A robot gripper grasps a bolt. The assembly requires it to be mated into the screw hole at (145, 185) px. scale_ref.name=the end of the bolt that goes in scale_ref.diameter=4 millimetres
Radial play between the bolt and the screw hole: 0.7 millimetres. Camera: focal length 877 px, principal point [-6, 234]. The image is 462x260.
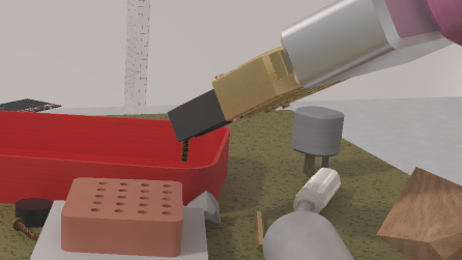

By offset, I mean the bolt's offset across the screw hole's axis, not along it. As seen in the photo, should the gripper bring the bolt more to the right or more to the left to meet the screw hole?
It should bring it more to the left.

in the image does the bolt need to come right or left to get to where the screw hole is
left

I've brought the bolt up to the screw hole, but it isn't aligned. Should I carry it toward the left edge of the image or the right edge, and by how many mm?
The left edge, 20.9 mm

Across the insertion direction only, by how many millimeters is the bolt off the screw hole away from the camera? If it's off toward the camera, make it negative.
+24.9 mm

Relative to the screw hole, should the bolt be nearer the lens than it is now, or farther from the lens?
Nearer

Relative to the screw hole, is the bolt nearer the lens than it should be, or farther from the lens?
Farther
